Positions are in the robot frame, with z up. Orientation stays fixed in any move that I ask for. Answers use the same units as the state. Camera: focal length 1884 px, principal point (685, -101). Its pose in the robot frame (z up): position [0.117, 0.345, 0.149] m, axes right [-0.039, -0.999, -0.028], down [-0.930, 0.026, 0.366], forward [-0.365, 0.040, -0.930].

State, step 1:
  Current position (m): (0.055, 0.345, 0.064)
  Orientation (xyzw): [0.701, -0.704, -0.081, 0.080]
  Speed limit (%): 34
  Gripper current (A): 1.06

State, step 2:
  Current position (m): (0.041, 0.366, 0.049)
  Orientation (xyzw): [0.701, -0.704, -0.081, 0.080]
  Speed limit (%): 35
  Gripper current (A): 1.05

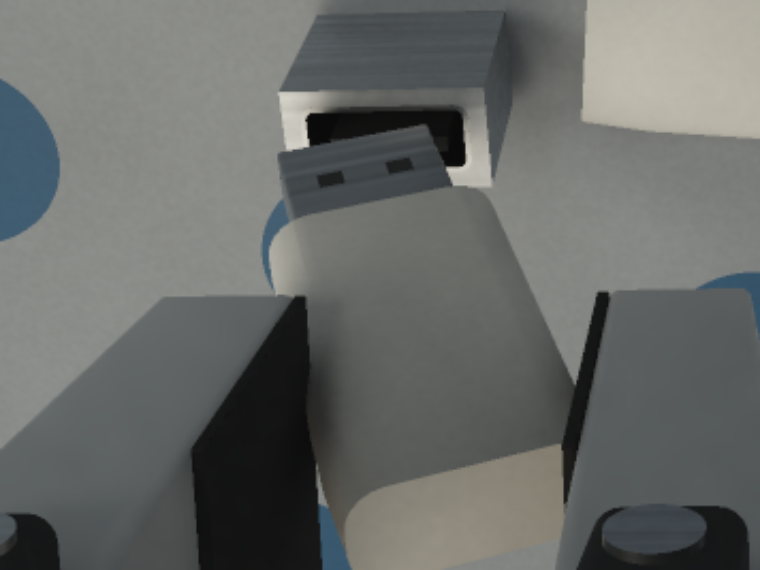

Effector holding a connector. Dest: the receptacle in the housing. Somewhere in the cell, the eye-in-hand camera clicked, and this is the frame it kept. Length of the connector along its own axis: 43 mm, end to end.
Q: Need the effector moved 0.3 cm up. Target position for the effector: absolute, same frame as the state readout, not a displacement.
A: (0.041, 0.366, 0.052)

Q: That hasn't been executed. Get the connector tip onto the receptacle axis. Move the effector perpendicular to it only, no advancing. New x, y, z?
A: (0.041, 0.364, 0.049)

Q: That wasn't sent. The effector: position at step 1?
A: (0.055, 0.345, 0.064)
